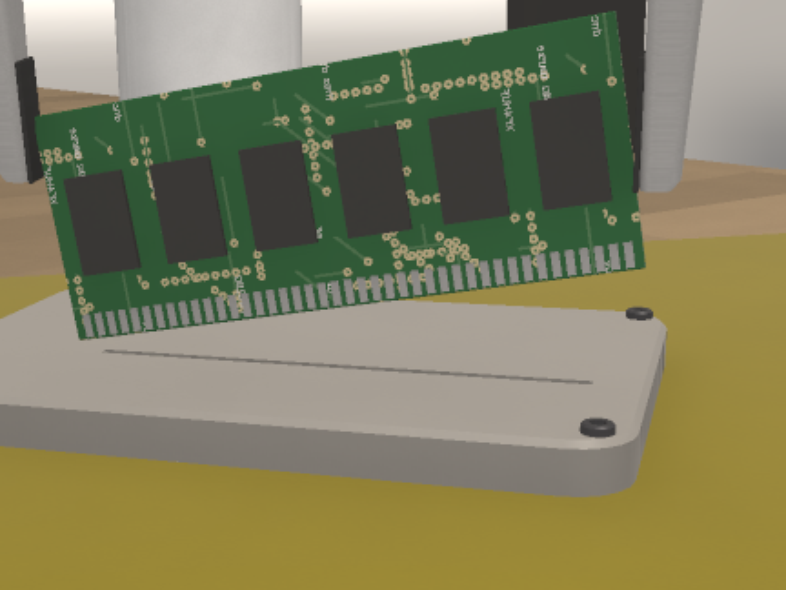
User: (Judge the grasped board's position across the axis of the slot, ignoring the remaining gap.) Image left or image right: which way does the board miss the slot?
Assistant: Image right

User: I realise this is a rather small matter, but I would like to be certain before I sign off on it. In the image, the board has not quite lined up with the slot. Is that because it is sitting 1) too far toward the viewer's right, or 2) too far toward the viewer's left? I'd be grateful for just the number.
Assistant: 1

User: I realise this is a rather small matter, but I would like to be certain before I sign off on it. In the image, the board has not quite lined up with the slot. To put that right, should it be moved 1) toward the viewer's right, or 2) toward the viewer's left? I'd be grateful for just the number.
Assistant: 2

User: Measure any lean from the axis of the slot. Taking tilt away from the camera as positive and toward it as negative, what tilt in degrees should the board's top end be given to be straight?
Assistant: -3°

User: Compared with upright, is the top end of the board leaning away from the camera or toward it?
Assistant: away

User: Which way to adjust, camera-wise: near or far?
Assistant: Far.

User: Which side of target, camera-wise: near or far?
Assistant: Near.

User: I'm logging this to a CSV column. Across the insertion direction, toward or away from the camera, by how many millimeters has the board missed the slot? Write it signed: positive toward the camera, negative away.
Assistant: 29.7

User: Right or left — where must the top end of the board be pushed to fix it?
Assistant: It must be pushed to the right.

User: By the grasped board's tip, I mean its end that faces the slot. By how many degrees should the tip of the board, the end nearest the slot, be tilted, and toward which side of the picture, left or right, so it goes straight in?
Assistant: 9° to the left
